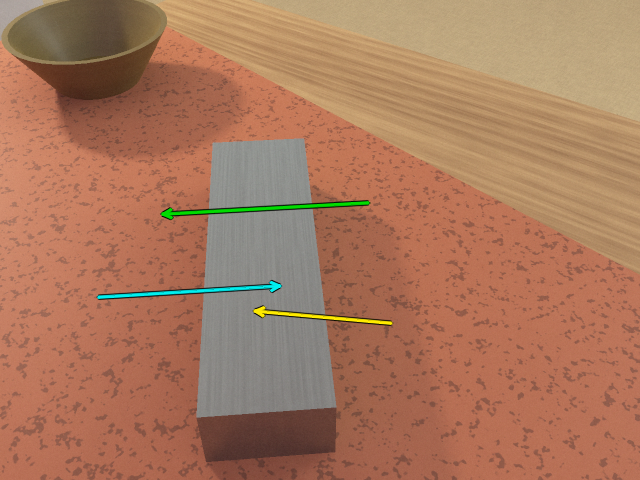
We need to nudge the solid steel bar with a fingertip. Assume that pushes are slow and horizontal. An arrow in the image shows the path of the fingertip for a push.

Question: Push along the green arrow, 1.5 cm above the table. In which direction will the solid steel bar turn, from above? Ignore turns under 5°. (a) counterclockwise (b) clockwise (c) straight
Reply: a

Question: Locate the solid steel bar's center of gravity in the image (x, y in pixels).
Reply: [263, 271]
